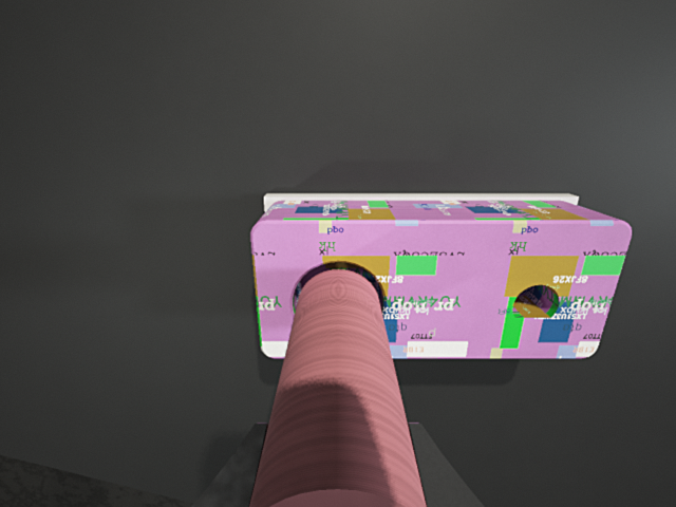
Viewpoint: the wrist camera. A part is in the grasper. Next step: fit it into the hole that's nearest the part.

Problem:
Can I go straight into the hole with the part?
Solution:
Yes. It's lined up and straight, so guide it straight in.
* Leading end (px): [338, 307]
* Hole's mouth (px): [338, 305]
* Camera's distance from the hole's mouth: 14.2 cm
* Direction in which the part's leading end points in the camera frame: [0.00, -0.34, 0.94]
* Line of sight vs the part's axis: 29°
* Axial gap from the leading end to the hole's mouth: 2 mm
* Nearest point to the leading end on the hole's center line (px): [338, 307]
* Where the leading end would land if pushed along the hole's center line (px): [338, 305]
